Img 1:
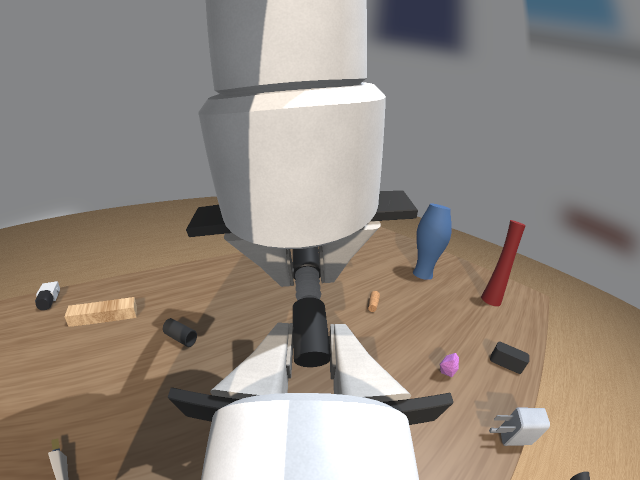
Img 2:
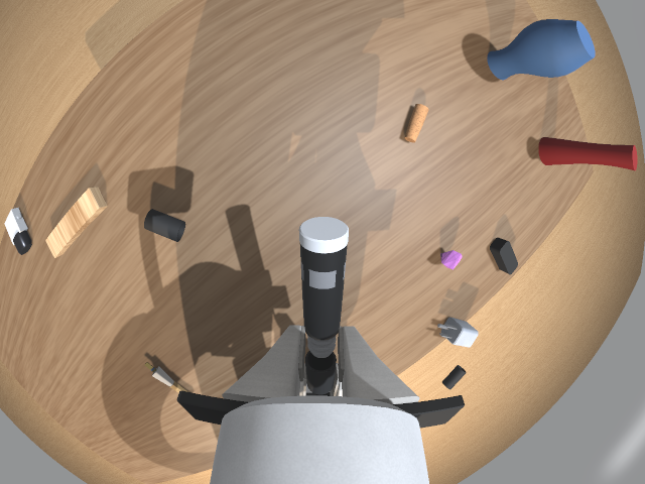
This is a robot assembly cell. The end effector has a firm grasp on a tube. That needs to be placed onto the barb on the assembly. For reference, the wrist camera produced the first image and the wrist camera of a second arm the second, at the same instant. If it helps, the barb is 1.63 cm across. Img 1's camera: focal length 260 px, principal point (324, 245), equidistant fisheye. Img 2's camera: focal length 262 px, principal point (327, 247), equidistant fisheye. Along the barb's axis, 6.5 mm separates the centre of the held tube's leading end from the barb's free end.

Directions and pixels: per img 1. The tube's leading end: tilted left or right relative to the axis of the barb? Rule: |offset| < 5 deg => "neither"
neither
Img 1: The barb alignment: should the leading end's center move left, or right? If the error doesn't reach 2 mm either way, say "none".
none
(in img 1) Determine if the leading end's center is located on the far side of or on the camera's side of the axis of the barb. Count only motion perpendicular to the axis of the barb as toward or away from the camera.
camera's side
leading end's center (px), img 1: (308, 307)
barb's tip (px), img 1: (308, 301)
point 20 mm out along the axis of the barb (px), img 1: (311, 329)
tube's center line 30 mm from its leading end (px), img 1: (312, 352)
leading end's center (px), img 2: (320, 359)
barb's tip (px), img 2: (321, 349)
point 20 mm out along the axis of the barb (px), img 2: (321, 365)
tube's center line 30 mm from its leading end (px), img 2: (320, 380)
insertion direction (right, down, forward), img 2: [0.03, -0.83, -0.56]
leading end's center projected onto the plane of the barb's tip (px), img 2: (320, 353)
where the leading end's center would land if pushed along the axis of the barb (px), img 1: (308, 298)
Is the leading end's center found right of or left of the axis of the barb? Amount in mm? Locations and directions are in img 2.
left, 0.4 mm
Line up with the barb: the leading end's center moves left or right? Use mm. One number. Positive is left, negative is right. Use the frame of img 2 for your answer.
-0.4
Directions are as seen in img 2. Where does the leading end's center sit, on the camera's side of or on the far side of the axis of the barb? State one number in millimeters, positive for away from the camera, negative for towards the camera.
-3.0
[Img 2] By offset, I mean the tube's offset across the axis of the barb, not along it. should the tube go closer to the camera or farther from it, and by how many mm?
farther from the camera, 3.0 mm
